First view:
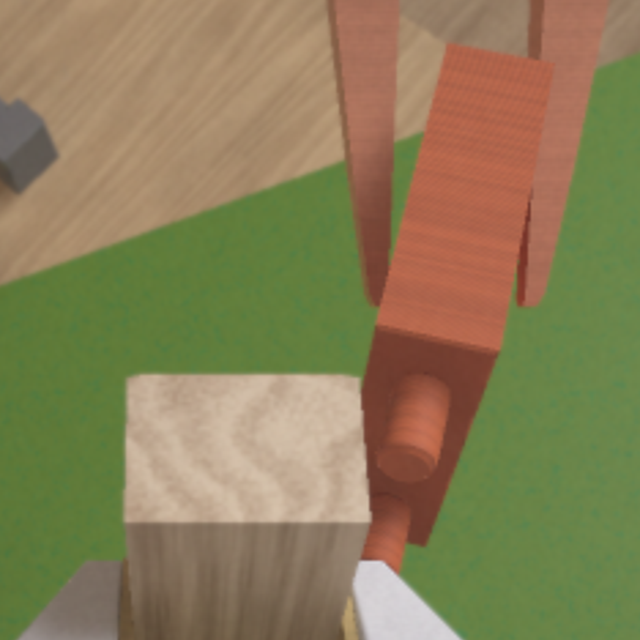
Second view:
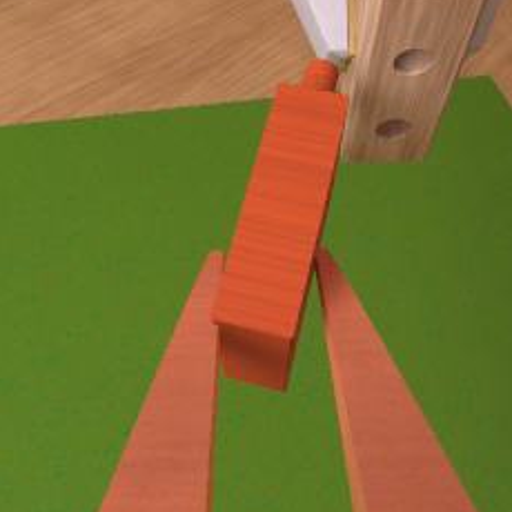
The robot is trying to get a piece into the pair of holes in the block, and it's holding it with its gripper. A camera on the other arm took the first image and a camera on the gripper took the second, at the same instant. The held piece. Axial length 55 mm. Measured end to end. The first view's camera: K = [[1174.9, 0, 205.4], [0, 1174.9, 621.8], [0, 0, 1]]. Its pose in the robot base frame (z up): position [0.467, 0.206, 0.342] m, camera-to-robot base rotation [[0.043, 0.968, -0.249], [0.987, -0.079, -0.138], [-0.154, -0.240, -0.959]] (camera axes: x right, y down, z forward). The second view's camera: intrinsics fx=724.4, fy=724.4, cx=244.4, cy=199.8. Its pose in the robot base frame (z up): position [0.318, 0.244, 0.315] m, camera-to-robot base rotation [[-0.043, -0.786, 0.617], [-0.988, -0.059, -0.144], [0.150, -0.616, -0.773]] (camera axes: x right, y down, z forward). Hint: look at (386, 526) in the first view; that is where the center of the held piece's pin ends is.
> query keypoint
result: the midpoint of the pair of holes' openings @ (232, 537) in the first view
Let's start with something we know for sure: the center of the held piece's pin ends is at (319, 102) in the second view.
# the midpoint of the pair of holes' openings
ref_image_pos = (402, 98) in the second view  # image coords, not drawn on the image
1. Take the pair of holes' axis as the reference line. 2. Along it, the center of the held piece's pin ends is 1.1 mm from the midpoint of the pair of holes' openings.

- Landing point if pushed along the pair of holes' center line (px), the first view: (387, 534)
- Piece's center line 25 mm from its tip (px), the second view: (291, 208)
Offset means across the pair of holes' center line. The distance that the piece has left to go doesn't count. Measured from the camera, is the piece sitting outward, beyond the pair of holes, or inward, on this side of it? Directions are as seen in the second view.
Inward
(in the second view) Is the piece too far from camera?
No
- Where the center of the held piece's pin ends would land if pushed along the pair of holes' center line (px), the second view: (319, 98)
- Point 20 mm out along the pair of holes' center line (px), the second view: (414, 182)
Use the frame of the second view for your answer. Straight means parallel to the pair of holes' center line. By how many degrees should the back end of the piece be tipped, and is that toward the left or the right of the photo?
15°, toward the right.
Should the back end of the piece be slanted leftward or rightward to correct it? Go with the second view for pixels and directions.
It should be slanted rightward.
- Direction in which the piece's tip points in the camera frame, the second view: [0.25, -0.87, 0.42]
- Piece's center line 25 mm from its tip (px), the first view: (425, 355)
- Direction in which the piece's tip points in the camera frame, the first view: [-0.25, 0.87, -0.43]
